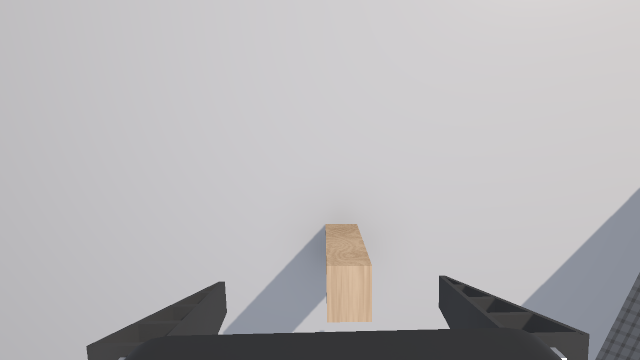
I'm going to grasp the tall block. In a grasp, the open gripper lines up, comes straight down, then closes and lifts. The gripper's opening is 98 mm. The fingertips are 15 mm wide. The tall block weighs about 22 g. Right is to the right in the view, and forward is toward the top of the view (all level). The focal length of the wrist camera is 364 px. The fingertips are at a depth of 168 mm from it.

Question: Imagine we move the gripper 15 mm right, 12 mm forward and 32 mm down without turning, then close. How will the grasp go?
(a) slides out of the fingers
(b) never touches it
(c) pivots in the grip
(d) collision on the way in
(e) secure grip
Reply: e

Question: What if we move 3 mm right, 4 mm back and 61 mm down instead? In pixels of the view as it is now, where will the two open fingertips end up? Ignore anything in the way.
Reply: [256, 259] and [412, 254]

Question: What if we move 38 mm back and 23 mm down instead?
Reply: [239, 345] and [422, 341]

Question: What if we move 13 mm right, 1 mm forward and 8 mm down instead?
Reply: [257, 288] and [461, 283]

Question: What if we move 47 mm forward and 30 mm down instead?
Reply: [238, 186] and [424, 180]

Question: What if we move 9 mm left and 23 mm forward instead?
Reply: [203, 247] and [420, 241]

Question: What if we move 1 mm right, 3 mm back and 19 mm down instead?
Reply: [237, 286] and [428, 281]

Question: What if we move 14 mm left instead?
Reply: [195, 296] and [407, 291]
